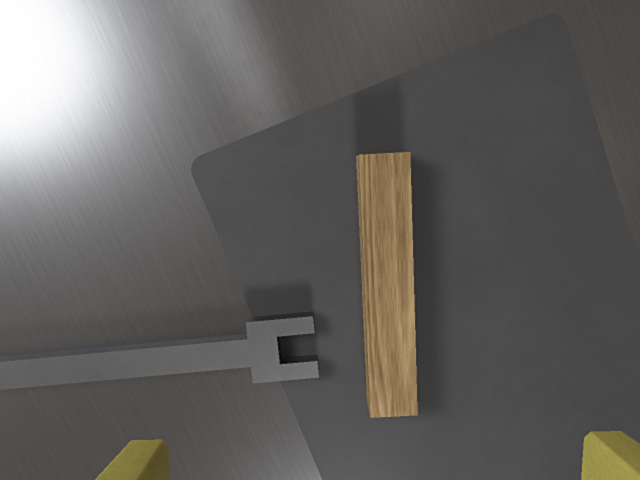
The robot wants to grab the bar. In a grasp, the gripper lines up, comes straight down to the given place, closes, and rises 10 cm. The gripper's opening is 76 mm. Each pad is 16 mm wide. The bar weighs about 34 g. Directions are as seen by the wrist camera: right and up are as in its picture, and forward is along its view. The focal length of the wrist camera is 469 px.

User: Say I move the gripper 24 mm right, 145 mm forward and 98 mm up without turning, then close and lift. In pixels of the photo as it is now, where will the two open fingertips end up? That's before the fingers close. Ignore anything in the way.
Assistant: (311, 129) and (466, 126)

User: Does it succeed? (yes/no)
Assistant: no

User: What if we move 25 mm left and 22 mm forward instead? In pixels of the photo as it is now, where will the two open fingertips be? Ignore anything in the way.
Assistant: (93, 428) and (422, 422)

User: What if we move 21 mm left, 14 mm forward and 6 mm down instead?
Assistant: (91, 472) and (445, 465)

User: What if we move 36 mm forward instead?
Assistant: (213, 407) and (505, 401)
